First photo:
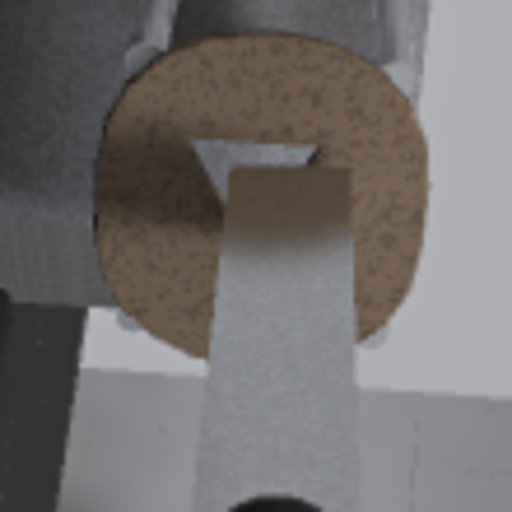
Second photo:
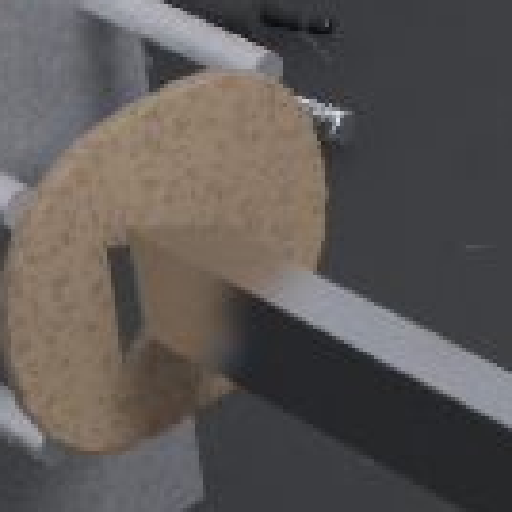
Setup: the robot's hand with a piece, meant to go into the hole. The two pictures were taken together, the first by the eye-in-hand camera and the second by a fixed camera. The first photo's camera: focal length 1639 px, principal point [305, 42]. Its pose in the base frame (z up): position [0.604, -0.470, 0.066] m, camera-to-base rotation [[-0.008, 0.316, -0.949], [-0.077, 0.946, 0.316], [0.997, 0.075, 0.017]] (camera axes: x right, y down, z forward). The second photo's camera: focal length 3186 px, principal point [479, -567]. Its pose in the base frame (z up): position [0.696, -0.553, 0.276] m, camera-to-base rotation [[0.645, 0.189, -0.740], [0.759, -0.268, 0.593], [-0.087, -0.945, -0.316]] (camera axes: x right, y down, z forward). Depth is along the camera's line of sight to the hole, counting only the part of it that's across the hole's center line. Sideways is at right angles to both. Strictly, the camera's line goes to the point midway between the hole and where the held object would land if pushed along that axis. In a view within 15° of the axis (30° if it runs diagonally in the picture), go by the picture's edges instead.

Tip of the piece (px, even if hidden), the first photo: [289, 194]
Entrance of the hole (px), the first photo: [250, 178]
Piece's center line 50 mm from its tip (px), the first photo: [280, 441]
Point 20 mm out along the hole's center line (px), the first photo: [242, 258]
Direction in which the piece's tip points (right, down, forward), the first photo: [0.01, -0.40, 0.92]
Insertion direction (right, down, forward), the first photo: [0.01, -0.39, 0.92]
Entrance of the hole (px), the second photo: [149, 290]
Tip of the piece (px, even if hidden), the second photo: [161, 261]
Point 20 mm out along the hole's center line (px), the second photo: [260, 352]
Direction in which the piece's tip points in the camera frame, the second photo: [-0.71, -0.16, 0.68]
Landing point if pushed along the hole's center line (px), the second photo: [144, 252]
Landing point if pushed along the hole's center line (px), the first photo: [290, 182]
